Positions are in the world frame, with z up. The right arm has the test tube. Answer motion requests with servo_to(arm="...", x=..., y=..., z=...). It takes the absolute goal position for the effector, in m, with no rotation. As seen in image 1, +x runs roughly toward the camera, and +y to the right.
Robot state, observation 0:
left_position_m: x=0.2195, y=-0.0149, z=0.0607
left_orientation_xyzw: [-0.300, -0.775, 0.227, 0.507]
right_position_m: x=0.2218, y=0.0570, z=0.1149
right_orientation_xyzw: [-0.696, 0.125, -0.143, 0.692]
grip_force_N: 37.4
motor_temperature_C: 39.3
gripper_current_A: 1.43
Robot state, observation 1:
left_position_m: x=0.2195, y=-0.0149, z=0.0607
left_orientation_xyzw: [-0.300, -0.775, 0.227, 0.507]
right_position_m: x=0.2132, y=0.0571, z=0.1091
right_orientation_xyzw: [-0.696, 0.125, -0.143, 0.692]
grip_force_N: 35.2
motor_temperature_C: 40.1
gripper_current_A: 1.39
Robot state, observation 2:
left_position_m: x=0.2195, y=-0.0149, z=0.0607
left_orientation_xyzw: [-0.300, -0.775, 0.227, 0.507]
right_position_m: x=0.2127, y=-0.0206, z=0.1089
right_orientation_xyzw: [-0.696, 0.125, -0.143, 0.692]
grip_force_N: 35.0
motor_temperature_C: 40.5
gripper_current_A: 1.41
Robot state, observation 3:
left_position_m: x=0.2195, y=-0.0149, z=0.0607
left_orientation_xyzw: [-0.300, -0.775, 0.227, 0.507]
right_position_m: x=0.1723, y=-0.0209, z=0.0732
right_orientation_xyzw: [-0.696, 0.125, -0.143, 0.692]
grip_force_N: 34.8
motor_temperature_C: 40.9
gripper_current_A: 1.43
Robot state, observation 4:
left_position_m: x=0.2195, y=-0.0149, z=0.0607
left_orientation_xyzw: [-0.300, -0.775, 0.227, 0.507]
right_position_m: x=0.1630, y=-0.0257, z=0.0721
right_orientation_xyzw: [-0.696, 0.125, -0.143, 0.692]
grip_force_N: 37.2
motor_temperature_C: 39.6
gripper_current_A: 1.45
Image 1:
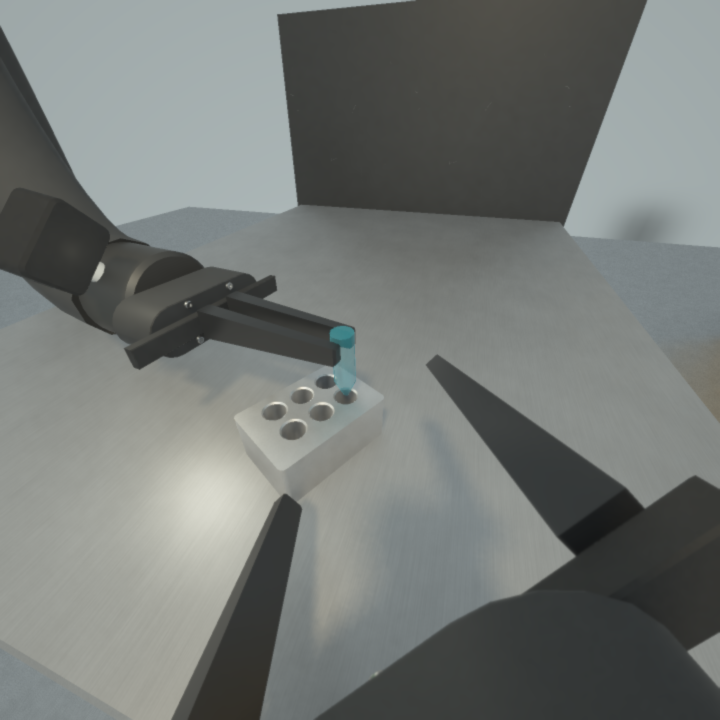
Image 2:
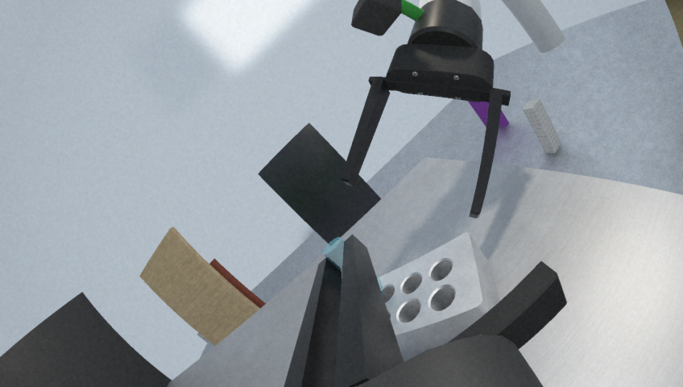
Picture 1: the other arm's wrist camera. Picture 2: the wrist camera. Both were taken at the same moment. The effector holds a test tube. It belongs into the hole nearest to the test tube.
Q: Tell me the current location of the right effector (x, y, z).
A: x=0.1630, y=-0.0257, z=0.0721

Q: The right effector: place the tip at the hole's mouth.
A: servo_to(arm="right", x=0.1647, y=-0.0259, z=0.0719)

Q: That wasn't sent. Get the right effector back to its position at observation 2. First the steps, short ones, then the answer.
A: Now at x=0.1630, y=-0.0257, z=0.0721
Move by x=0.0497, y=0.0051, z=0.0368
x: 0.1630 + 0.0497 = 0.2127
y: -0.0257 + 0.0051 = -0.0206
z: 0.0721 + 0.0368 = 0.1089
Answer: servo_to(arm="right", x=0.2127, y=-0.0206, z=0.1089)
